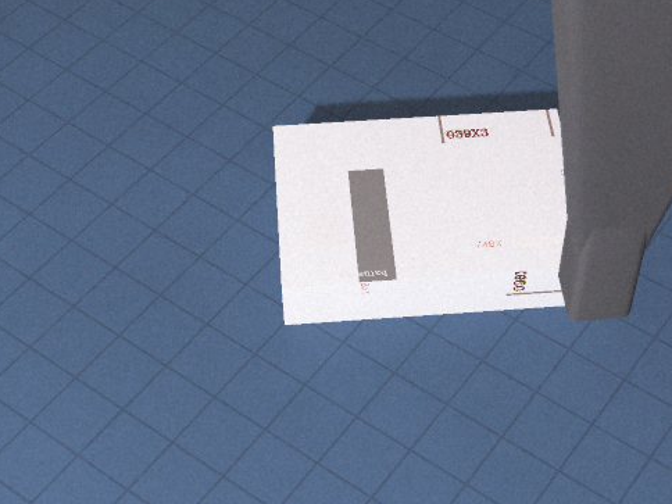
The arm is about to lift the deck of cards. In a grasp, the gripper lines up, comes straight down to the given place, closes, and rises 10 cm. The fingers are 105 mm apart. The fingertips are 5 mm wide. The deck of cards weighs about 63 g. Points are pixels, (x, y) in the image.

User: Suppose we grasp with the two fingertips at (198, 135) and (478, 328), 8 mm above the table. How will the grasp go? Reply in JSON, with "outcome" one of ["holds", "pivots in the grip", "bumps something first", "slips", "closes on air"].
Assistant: {"outcome": "slips"}
